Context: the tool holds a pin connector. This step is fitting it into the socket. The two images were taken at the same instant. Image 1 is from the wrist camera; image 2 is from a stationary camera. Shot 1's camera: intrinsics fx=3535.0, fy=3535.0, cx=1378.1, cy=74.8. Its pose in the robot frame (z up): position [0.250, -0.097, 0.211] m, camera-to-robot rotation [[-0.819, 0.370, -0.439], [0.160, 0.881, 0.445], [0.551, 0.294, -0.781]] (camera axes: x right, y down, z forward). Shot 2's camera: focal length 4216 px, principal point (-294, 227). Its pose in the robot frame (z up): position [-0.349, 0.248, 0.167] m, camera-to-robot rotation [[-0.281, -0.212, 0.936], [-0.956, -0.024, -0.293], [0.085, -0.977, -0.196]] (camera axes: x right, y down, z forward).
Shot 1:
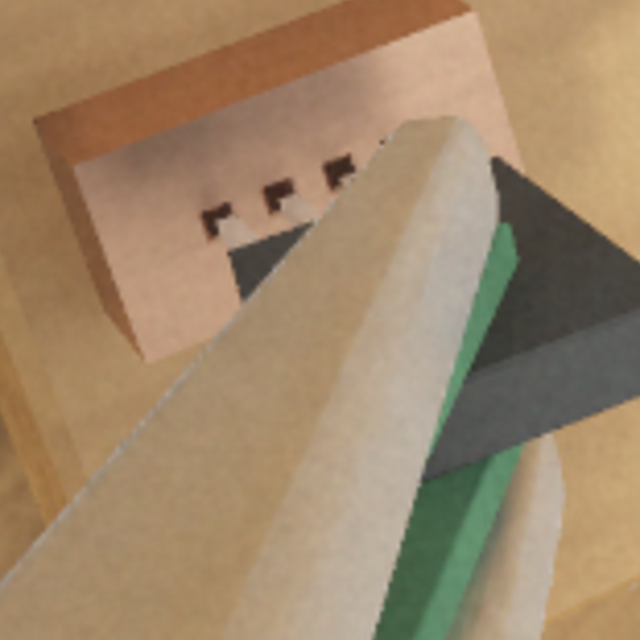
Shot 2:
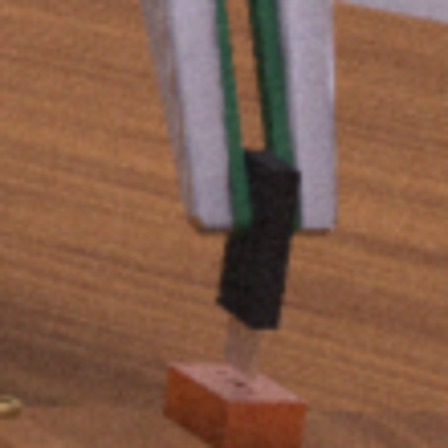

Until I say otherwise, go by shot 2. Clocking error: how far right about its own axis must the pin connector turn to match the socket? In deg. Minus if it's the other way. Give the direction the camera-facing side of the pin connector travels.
3.7

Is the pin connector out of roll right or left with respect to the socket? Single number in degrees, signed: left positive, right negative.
3.7

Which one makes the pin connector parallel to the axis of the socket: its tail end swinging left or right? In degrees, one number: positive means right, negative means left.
-2.0
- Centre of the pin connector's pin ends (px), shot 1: (321, 194)
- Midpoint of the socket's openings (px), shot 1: (312, 185)
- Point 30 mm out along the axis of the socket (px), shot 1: (506, 381)
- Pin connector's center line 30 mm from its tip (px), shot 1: (529, 373)
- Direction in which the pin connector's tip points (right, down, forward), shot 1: [-0.57, -0.26, 0.78]
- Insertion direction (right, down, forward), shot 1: [-0.55, -0.29, 0.78]
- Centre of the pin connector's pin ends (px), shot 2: (238, 370)
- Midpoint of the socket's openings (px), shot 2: (236, 382)
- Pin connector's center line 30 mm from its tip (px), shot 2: (267, 175)
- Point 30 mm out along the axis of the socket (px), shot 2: (258, 186)
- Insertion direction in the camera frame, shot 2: [-0.08, 0.98, 0.20]
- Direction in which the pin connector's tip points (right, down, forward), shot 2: [-0.12, 0.97, 0.21]
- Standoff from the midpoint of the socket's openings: 1.8 mm
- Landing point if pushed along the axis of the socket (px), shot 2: (237, 382)
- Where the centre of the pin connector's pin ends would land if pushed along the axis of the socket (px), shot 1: (310, 183)
